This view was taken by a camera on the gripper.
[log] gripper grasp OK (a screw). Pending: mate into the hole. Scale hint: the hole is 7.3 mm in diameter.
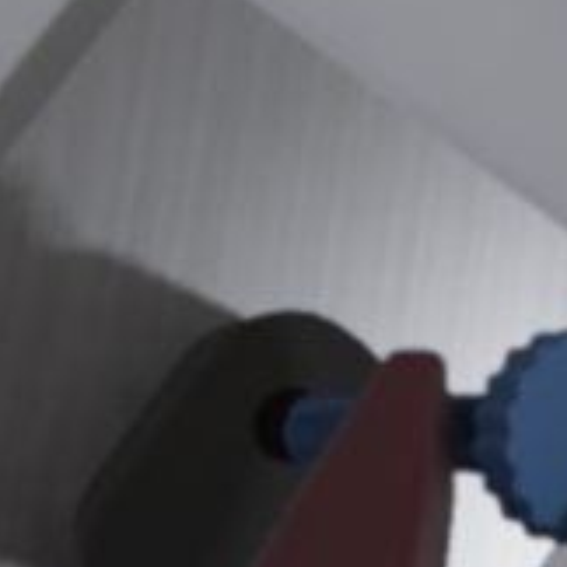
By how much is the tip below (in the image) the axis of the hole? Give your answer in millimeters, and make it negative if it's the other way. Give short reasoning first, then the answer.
Tip at (316, 430), hole at (291, 425)
Gap along the axis ≈ 37.8 mm
Pushed straight in, it lands at (268, 422)
Its miss has a component of 2.9 px up in the image
Scale that way ≈ 10.45 px/mm
Offset = 2.9 / 10.45 = 0.3 mm
Answer: -0.3
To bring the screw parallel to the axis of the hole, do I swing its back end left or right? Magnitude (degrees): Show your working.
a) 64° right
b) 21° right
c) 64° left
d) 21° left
Tip at (316, 430)
30 mm back along its center line: (520, 434)
If it were straight, that would be at (372, 439)
The difference has a component of 153.0 px right
At about 14.39 px/mm, that's 153.0 / 14.39 = 10.6 mm
Its back end leans asin(10.6 / 30) = 21° that way, so its tip points left
Answer: d
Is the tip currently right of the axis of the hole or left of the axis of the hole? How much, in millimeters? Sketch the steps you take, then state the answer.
Tip at (316, 430), hole at (291, 425)
Gap along the axis ≈ 37.8 mm
Pushed straight in, it lands at (268, 422)
Its miss has a component of 23.0 px left
Scale that way ≈ 10.33 px/mm
Offset = 23.0 / 10.33 = 2.2 mm
Answer: 2.2 mm left
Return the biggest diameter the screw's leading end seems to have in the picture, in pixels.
73
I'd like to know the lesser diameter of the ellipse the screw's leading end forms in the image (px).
63
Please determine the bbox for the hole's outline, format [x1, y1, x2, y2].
[253, 387, 328, 463]
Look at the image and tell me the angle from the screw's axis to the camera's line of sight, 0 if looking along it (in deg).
28
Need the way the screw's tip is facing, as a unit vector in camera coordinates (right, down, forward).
[-0.59, 0.15, 0.79]
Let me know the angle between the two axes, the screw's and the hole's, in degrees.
21
